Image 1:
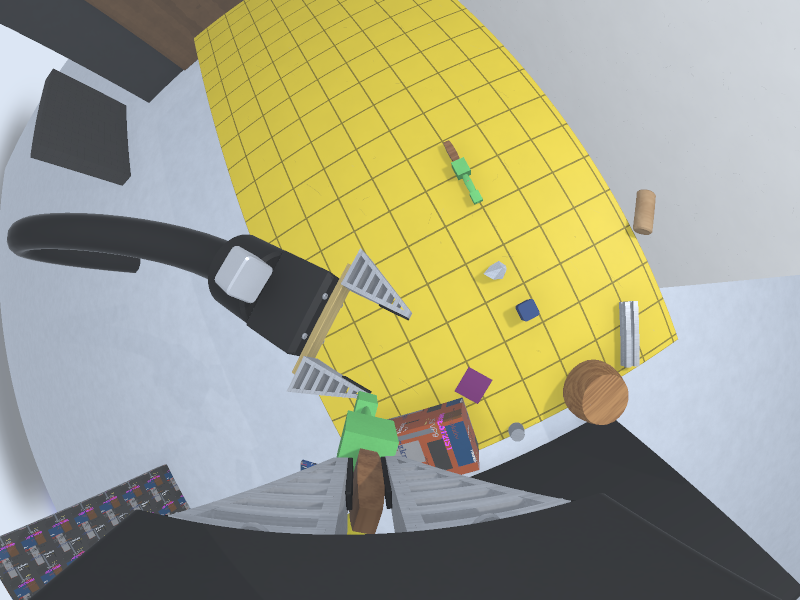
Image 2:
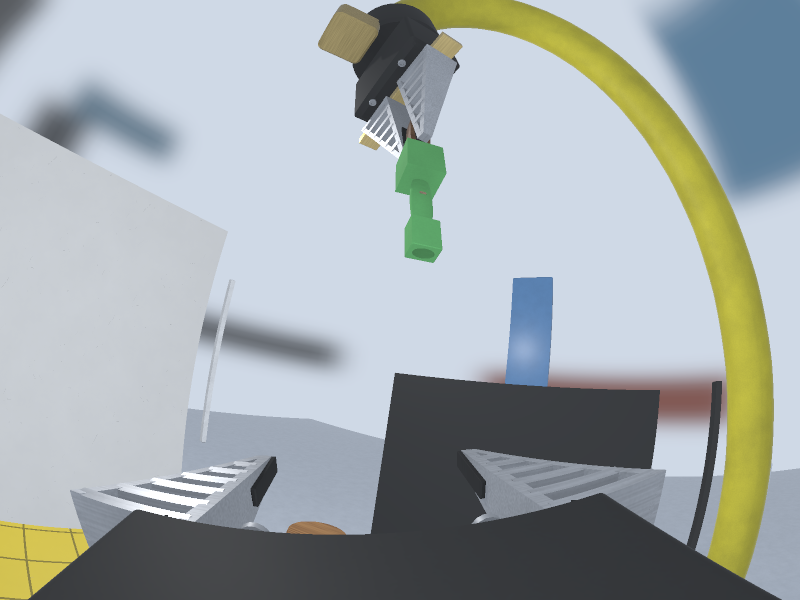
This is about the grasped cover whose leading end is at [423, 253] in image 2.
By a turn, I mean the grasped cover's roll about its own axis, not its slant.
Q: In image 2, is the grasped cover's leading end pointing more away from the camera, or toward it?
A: Toward
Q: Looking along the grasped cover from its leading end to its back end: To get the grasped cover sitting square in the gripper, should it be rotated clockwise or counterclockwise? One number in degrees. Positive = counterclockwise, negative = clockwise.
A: -16
